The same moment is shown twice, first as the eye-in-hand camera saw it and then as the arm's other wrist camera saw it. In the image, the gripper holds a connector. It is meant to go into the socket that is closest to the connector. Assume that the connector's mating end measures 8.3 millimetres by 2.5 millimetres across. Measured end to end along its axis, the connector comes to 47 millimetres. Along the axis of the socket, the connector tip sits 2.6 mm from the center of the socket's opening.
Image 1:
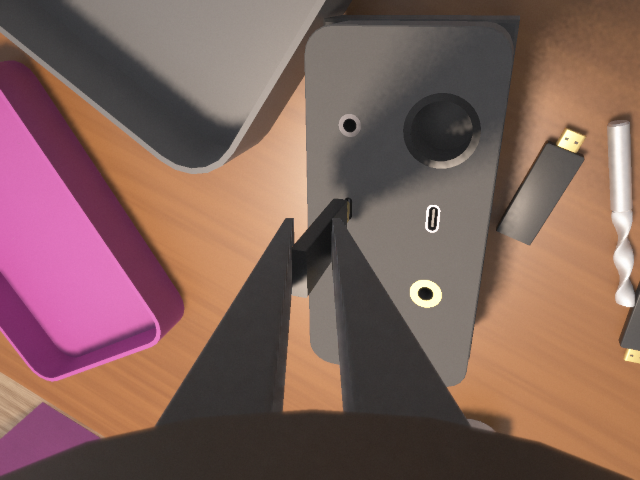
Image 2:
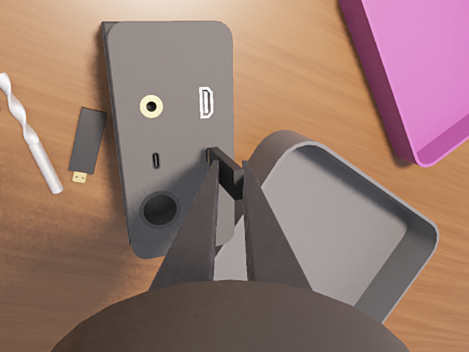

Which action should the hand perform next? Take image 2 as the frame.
It's lined up and straight, so push it straight in.
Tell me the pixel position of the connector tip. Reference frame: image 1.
(346, 211)
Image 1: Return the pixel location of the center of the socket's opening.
(348, 208)
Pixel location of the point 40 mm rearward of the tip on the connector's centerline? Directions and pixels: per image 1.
(307, 262)
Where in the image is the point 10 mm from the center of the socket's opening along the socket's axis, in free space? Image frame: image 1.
(340, 219)
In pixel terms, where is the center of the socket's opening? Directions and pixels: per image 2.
(208, 155)
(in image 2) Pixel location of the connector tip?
(209, 156)
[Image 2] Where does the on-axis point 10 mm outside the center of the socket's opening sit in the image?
(213, 160)
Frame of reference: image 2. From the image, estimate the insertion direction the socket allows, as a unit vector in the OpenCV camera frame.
[-0.33, -0.33, 0.88]
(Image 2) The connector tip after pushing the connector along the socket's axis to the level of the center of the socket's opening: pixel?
(208, 155)
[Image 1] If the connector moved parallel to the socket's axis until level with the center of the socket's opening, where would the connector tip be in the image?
(348, 208)
